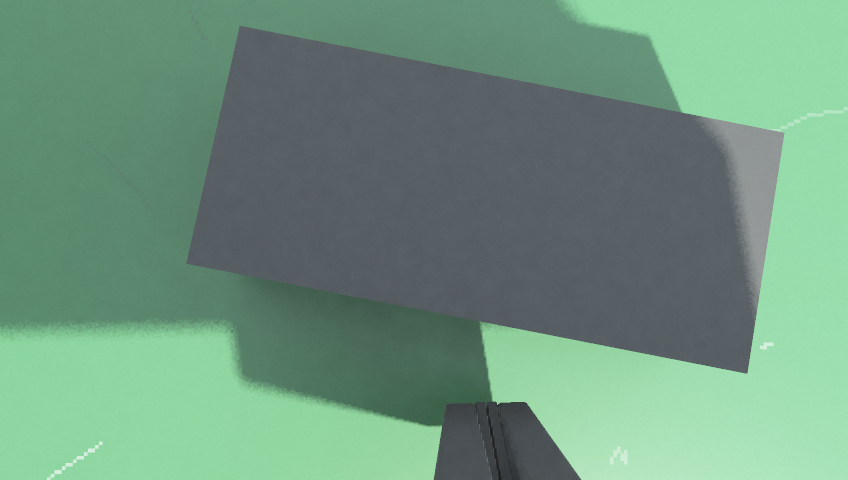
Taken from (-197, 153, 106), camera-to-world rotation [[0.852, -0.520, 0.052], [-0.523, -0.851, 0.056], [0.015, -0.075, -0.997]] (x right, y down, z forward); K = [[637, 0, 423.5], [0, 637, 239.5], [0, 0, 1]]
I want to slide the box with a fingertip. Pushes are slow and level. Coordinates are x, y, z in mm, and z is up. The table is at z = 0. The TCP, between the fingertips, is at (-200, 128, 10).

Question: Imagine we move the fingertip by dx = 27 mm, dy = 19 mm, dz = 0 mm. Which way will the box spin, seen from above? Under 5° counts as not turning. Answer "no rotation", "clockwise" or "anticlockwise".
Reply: anticlockwise

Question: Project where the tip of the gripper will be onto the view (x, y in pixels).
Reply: (570, 234)

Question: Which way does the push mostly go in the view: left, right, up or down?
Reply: up

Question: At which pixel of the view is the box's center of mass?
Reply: (480, 208)

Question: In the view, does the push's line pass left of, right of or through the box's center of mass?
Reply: Right of it

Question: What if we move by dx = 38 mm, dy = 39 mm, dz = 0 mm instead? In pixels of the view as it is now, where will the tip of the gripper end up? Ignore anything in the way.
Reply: (560, 87)

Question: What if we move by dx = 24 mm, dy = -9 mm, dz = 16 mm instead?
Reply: (702, 429)

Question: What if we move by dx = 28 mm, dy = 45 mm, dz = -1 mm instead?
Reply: (483, 89)
